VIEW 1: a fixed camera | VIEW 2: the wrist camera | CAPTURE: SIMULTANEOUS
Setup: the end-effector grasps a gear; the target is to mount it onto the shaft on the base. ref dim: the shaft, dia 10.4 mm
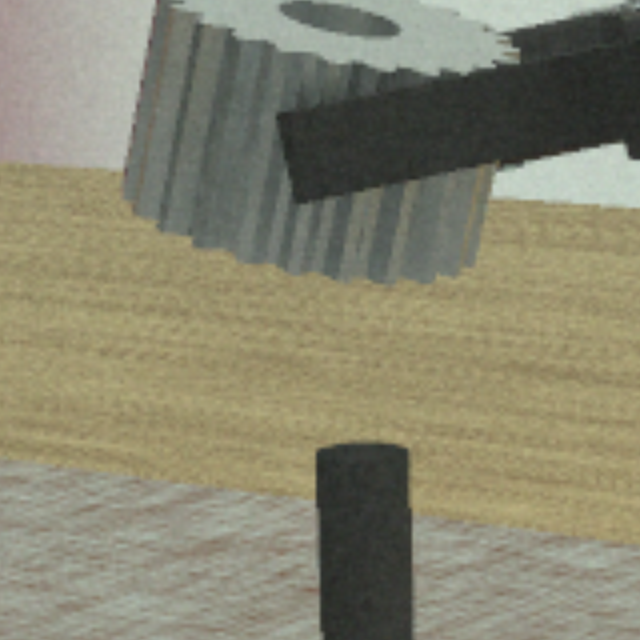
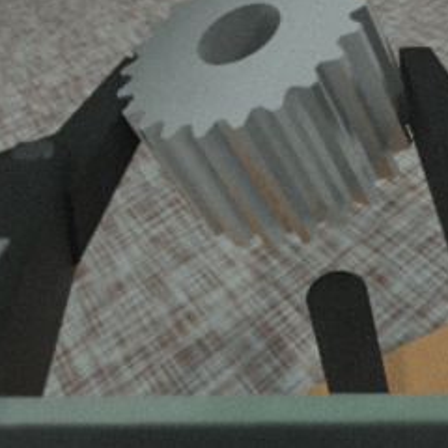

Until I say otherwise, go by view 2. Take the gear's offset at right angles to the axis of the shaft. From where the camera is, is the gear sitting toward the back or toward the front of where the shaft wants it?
back
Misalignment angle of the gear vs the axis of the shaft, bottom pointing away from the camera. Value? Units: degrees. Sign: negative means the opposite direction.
8.5
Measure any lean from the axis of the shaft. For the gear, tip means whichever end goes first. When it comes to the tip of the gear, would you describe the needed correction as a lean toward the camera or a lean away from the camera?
Toward
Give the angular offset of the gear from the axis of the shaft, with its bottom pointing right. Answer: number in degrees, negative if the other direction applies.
12.2
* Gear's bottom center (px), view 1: (299, 221)
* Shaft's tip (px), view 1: (362, 452)
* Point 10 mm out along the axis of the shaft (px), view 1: (359, 363)
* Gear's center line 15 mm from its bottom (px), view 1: (325, 90)
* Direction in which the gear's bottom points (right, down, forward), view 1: [-0.18, 0.95, 0.25]
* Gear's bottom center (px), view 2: (297, 138)
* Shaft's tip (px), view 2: (336, 295)
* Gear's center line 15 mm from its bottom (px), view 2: (260, 72)
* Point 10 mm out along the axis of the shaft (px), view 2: (325, 247)
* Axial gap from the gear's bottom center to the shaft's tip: 26.5 mm
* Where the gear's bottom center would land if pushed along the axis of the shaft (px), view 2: (326, 265)
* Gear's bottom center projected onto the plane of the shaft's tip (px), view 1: (307, 460)
